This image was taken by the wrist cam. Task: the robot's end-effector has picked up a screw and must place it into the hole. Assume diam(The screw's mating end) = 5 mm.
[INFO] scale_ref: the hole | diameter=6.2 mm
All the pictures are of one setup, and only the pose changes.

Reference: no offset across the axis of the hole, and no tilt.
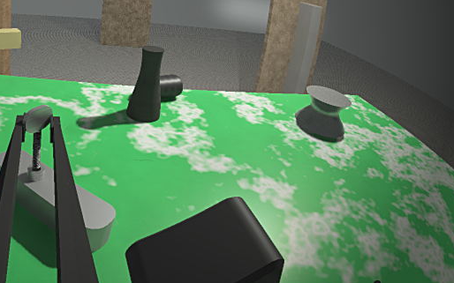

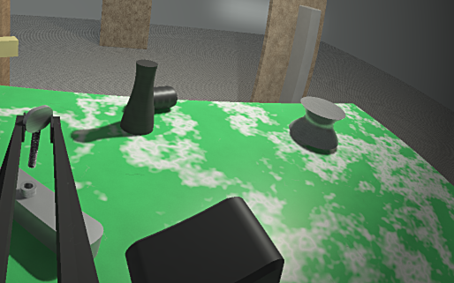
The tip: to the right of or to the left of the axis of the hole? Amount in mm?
2 mm right
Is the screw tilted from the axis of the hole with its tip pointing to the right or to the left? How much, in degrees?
5° left

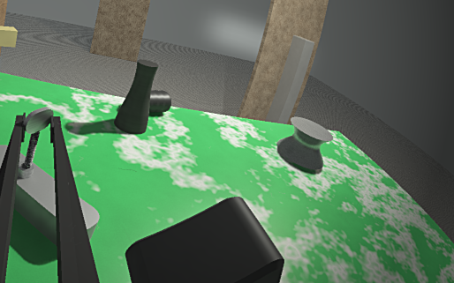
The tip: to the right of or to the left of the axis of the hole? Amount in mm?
1 mm right
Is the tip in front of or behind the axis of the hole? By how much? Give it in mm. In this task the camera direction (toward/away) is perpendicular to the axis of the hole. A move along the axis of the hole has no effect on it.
1 mm in front
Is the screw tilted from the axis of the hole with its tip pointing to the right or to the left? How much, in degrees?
2° left

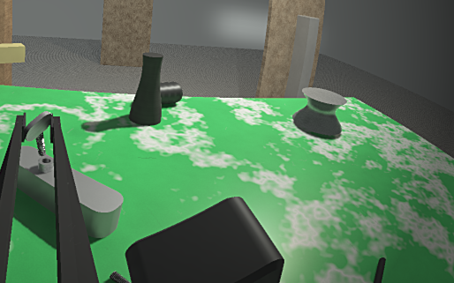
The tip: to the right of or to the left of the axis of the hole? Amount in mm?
3 mm left
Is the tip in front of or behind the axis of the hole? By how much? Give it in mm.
3 mm behind
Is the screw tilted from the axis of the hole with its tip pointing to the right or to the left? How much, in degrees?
5° right

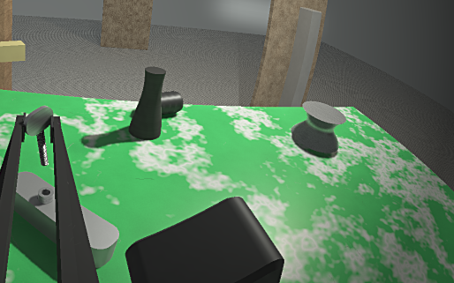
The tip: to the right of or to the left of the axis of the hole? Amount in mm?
2 mm left
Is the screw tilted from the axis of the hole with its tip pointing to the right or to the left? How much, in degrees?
8° right

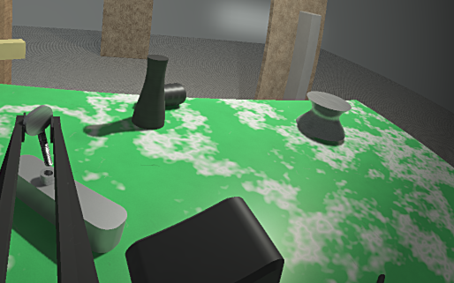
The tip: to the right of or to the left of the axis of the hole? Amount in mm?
0 mm
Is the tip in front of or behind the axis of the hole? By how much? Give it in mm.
0 mm
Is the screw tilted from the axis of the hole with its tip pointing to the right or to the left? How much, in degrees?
12° right

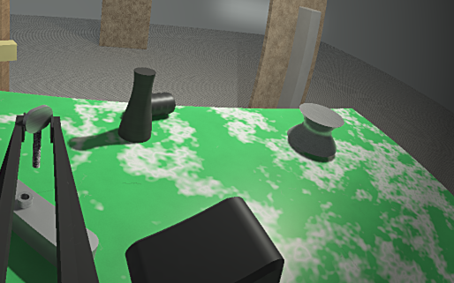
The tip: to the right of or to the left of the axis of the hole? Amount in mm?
7 mm right
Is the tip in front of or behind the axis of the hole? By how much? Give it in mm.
3 mm behind
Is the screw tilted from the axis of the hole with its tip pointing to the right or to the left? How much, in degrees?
0°

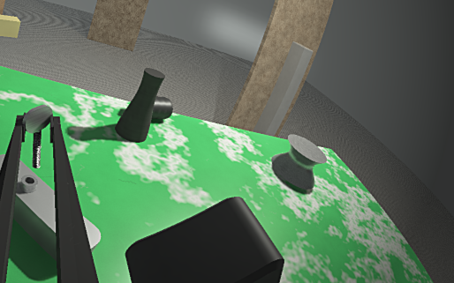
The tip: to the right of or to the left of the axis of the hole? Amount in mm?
1 mm right
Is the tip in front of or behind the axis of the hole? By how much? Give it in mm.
4 mm behind
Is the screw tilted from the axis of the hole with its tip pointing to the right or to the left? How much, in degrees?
11° right
